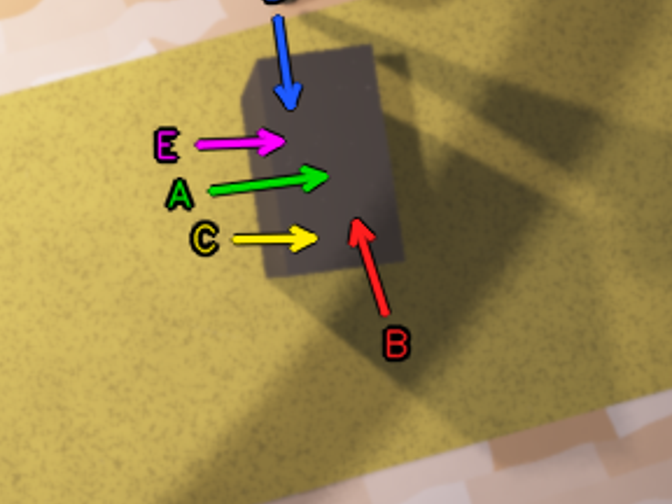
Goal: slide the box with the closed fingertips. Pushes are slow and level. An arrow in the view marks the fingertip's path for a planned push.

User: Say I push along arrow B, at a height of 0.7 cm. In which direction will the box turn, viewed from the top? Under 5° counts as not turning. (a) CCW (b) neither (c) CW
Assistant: a
